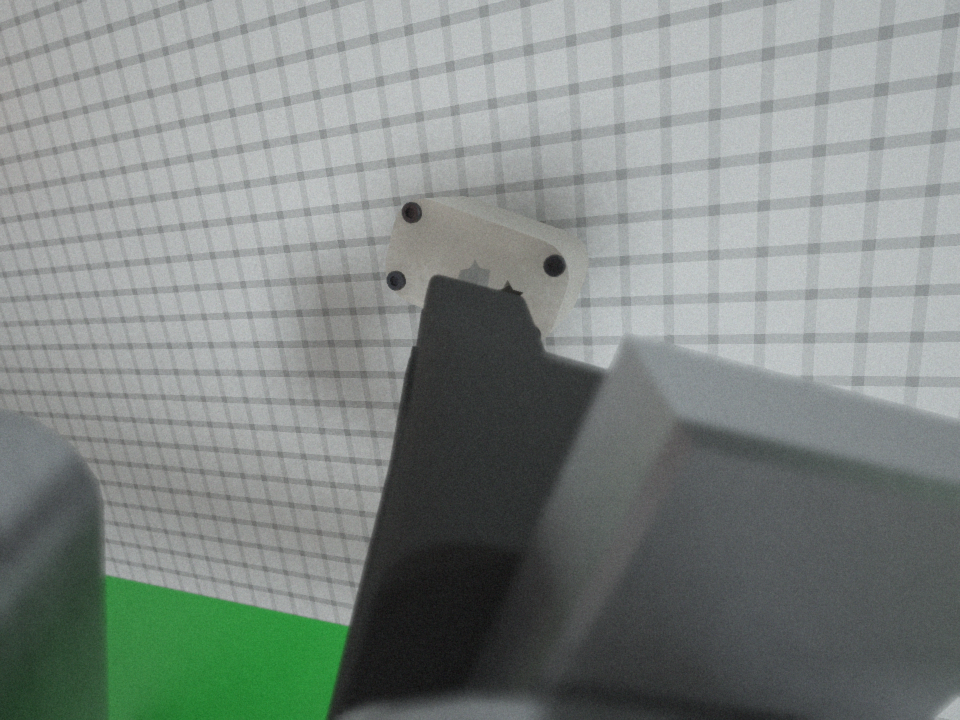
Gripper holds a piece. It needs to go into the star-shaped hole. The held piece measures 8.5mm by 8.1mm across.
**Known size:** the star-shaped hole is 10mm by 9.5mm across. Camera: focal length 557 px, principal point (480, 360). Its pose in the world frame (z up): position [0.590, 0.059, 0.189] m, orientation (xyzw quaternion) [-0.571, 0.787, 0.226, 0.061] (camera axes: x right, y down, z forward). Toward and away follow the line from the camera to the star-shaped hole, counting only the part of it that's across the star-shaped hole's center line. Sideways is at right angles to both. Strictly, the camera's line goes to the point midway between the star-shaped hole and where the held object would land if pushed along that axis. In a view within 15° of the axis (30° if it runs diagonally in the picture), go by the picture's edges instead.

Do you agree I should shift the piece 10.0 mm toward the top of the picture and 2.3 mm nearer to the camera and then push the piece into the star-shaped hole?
No. That move goes the wrong way. Swing the piece's back end 16 degrees toward the top of the picture and 11 degrees further from the camera, pivoting on its tip. Move the piece 10.0 mm toward the bottom of the picture and 2.3 mm nearer to the camera. Then guide it straight in.

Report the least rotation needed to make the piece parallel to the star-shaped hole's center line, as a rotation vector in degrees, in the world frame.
[-13, 14, 0]

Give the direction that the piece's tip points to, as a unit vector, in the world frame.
[0.24, 0.22, -0.95]

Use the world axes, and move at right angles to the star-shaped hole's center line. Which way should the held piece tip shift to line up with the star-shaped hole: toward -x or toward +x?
-x
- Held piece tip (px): (475, 274)
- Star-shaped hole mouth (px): (507, 297)
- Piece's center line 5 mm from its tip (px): (474, 280)
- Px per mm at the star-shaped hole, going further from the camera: 3.1
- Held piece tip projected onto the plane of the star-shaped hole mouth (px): (486, 270)
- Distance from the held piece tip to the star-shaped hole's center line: 10.3 mm
